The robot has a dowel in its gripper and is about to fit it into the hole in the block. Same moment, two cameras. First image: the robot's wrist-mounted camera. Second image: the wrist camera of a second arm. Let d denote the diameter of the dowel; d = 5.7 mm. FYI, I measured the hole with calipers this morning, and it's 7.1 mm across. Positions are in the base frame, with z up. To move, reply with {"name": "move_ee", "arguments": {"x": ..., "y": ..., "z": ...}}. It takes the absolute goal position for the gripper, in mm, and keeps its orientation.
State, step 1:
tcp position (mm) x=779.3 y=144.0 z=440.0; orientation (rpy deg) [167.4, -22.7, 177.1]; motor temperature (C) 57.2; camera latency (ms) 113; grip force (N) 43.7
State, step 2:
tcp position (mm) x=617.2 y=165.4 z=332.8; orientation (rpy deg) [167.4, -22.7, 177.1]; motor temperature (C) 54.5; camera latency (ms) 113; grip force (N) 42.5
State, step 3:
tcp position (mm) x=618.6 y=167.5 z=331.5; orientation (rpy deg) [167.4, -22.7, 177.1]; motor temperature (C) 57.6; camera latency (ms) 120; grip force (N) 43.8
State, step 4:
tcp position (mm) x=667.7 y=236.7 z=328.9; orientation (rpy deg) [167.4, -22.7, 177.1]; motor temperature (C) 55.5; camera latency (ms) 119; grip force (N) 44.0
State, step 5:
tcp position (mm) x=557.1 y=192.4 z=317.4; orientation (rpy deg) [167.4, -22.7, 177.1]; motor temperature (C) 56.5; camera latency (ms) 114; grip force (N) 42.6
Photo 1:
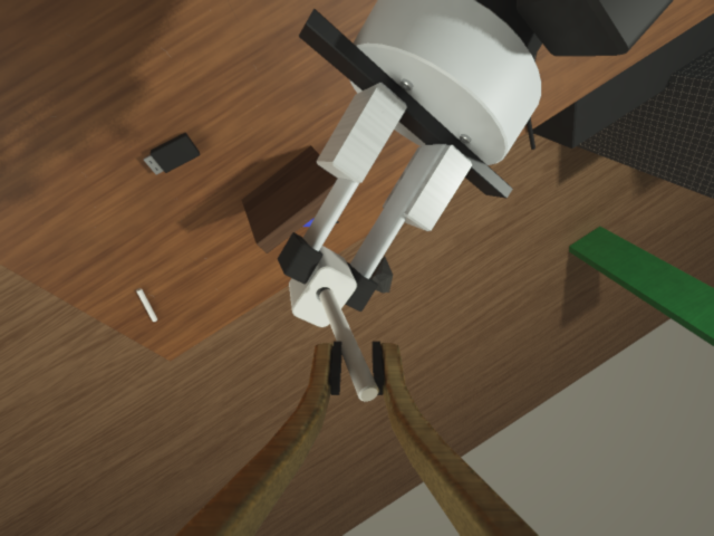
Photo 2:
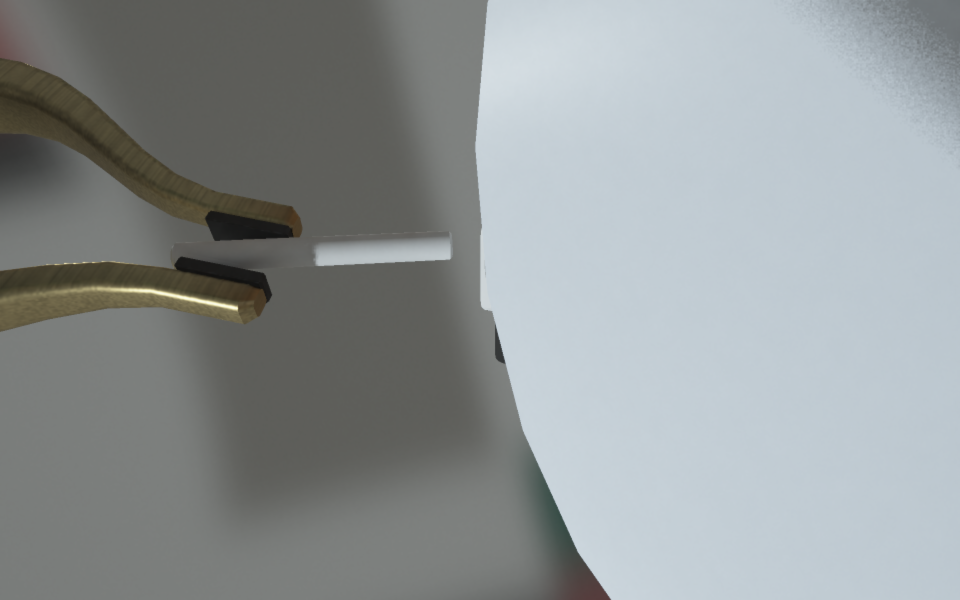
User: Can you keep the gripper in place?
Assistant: {"name": "move_ee", "arguments": {"x": 557.1, "y": 192.4, "z": 317.4}}
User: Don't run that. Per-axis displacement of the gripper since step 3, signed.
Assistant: x=-61.5 y=24.9 z=-14.1
